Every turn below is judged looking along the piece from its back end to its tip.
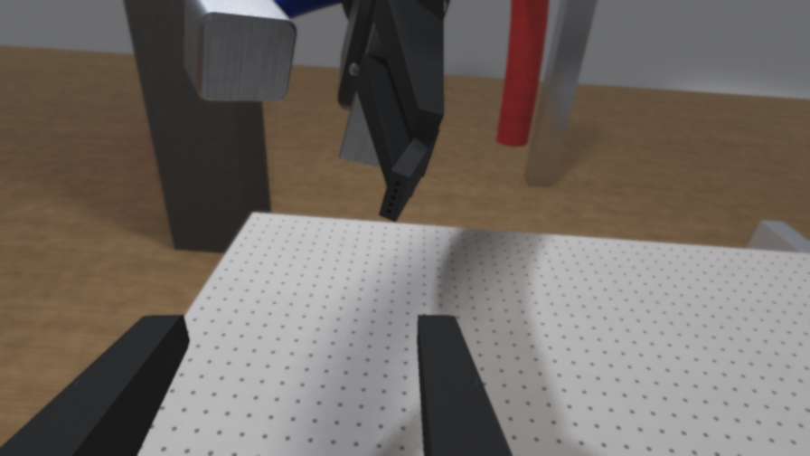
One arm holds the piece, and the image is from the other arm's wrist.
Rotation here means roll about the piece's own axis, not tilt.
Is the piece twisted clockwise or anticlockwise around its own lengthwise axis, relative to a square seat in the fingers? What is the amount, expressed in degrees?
3 degrees clockwise
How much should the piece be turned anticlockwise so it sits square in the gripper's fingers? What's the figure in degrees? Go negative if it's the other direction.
3
